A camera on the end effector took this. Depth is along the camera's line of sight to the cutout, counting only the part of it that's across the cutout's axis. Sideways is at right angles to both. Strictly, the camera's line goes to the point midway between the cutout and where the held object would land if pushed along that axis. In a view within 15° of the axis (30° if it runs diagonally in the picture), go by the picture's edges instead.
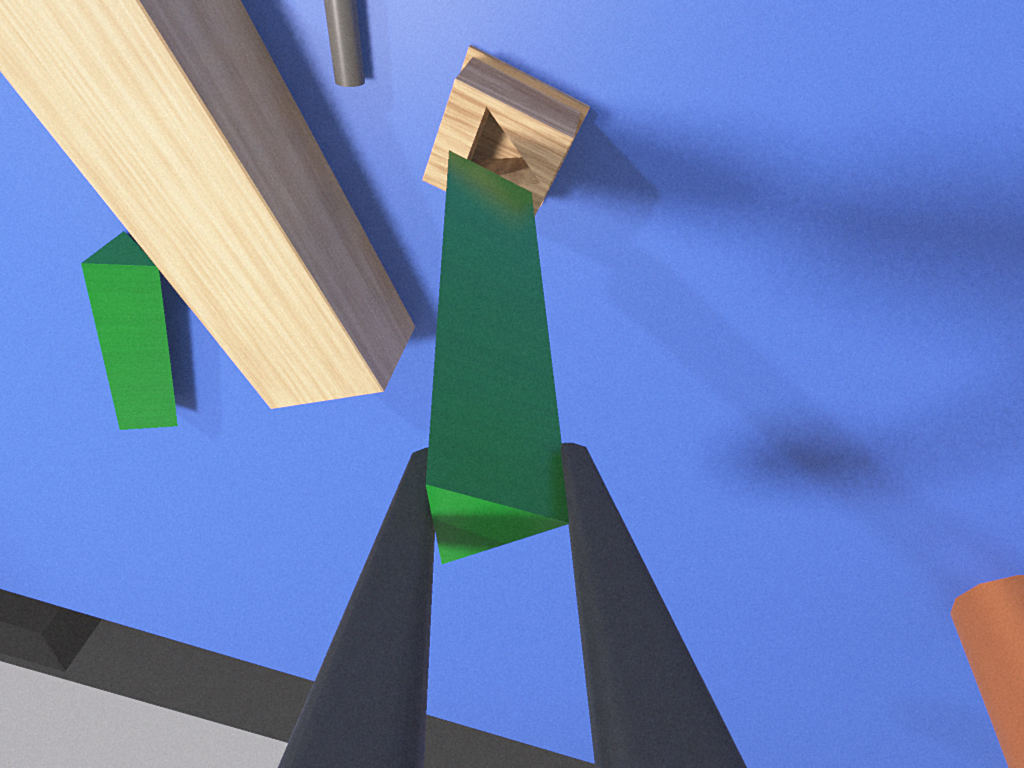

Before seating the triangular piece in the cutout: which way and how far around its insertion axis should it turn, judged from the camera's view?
clockwise 23°

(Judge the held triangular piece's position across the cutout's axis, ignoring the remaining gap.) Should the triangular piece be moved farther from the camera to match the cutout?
No

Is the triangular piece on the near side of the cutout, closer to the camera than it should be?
No

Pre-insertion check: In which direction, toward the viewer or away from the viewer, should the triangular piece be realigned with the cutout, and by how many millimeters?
Toward the viewer, 4.1 mm

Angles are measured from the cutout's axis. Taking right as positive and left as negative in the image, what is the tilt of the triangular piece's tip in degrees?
-13°

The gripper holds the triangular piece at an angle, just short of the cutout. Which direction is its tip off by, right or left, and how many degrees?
Left, 13 degrees
